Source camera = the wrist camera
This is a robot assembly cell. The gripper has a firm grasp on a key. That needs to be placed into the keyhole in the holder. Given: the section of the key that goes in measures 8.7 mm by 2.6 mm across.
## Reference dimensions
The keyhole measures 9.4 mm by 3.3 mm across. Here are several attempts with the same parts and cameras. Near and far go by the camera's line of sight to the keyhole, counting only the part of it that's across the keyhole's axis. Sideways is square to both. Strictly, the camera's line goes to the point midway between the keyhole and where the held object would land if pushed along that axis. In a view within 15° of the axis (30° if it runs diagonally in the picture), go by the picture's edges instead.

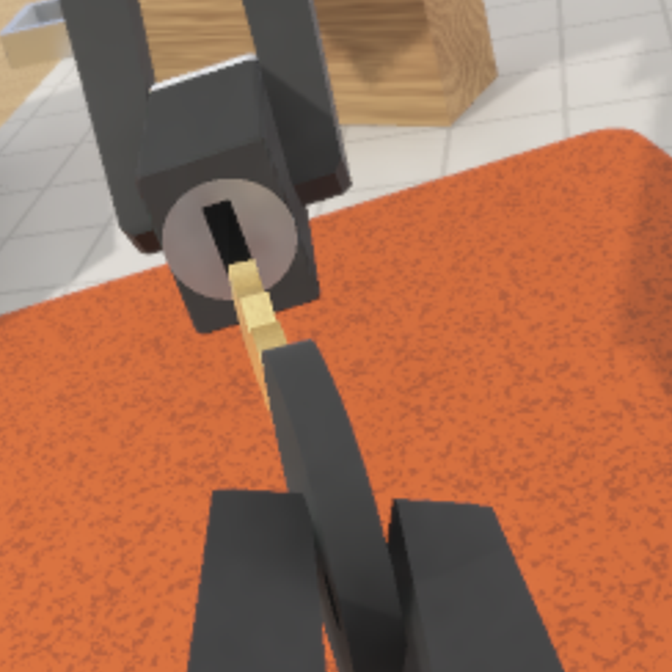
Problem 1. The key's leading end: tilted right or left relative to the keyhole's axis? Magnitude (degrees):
9° left
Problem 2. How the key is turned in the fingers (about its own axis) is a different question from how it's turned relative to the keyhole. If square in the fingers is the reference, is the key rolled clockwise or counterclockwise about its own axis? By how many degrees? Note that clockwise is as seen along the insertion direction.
15° counterclockwise
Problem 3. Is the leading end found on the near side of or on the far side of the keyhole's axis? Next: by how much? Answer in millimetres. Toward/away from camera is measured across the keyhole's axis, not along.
1.2 mm to the near side
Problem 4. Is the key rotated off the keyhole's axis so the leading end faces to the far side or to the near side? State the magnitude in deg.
2° to the far side
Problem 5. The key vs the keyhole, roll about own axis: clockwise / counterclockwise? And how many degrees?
8° clockwise
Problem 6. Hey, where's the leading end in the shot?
[243, 284]

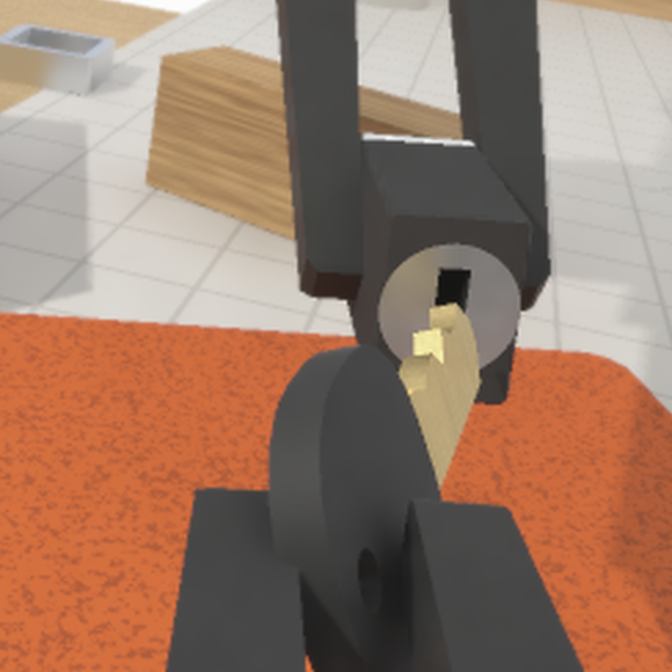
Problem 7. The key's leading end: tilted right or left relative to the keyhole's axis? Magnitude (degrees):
17° right
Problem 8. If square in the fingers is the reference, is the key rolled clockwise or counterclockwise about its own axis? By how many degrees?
24° counterclockwise
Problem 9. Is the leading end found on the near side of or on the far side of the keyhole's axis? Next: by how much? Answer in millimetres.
0.0 mm
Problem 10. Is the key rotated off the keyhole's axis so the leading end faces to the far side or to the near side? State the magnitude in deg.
11° to the far side
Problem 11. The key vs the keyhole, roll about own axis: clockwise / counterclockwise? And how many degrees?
24° counterclockwise
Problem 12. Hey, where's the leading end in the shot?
[459, 332]

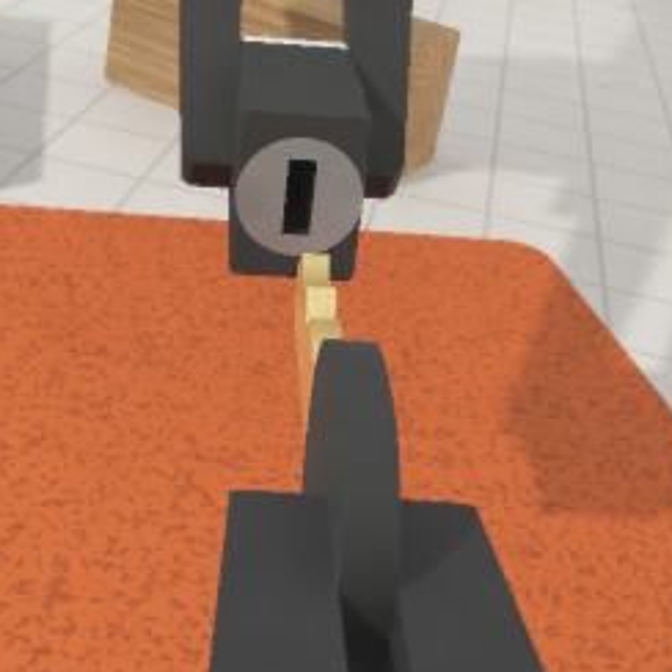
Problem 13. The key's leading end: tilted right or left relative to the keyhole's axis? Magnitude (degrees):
0°
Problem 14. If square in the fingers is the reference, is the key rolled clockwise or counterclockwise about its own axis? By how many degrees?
0°
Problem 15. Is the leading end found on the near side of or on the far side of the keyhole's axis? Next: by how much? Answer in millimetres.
0.0 mm
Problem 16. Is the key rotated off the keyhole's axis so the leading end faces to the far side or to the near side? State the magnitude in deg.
0°
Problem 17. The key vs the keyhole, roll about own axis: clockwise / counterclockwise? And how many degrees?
0°
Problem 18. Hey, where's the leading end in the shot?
[309, 276]

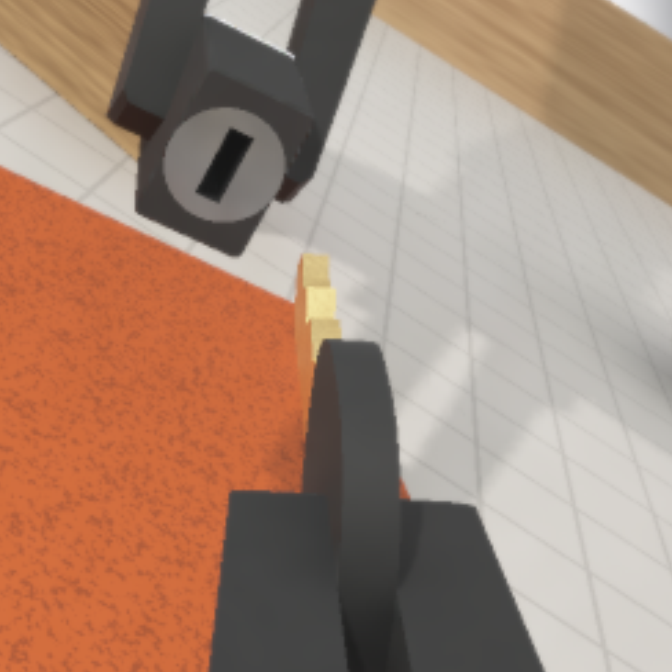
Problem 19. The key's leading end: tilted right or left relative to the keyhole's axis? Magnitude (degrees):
3° right
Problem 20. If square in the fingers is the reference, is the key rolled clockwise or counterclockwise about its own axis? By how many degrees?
0°
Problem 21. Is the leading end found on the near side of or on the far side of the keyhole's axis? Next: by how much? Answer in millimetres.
2.9 mm to the far side
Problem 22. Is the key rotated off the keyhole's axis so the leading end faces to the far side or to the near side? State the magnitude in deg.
2° to the near side
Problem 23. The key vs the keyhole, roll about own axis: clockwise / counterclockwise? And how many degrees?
23° counterclockwise
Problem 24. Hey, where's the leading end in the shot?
[309, 276]

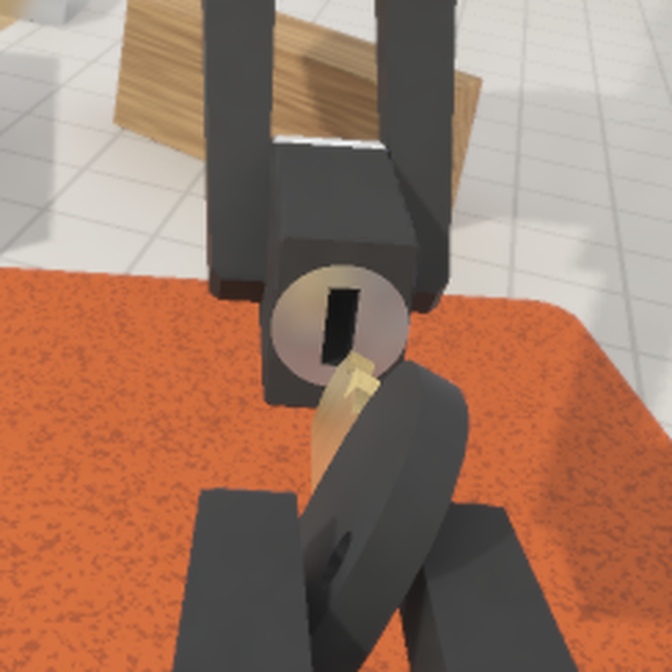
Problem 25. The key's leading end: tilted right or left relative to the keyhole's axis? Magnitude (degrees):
1° right
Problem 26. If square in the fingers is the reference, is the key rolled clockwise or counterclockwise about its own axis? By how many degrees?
25° clockwise
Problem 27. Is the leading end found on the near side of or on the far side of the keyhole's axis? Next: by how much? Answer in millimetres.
2.2 mm to the far side
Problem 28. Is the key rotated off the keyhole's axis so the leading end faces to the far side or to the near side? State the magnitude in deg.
17° to the far side
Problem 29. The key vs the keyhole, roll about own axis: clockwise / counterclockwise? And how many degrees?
24° clockwise
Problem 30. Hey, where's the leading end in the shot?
[343, 383]
